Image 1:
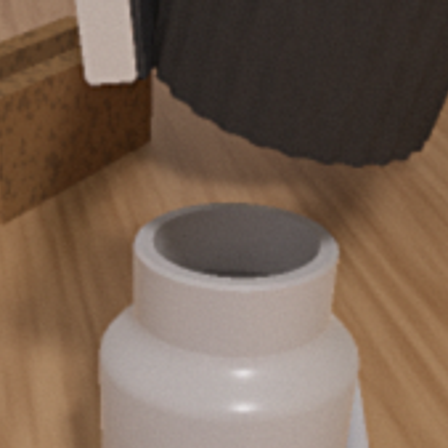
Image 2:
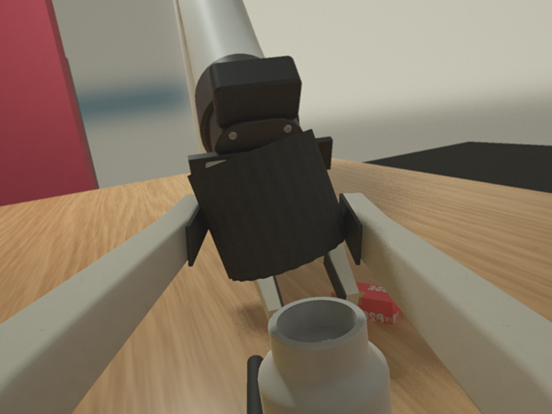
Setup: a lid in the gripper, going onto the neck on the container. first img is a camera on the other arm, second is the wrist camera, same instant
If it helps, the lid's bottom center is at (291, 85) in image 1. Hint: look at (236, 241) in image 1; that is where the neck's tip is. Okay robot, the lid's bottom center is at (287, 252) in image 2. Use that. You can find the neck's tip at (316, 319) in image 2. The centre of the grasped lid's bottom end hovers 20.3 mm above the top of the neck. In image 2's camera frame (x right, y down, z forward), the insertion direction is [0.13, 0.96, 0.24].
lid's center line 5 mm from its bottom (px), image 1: (304, 42)
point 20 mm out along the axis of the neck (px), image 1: (247, 79)
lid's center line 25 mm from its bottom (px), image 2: (255, 167)
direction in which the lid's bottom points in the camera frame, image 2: [0.35, 0.93, 0.13]
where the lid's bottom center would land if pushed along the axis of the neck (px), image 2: (296, 317)
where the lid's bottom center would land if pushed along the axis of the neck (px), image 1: (275, 252)
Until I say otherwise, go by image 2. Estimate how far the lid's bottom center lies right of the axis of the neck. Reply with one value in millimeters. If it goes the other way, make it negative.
-5.6
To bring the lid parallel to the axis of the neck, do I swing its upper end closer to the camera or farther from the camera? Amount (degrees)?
closer, 6°
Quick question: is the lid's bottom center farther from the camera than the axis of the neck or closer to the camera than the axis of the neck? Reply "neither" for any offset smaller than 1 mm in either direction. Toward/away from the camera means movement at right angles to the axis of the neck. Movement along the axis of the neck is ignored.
farther
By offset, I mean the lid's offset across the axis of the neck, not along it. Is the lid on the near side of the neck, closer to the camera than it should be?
No
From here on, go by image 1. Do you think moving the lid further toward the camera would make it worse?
Yes
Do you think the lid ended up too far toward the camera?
Yes
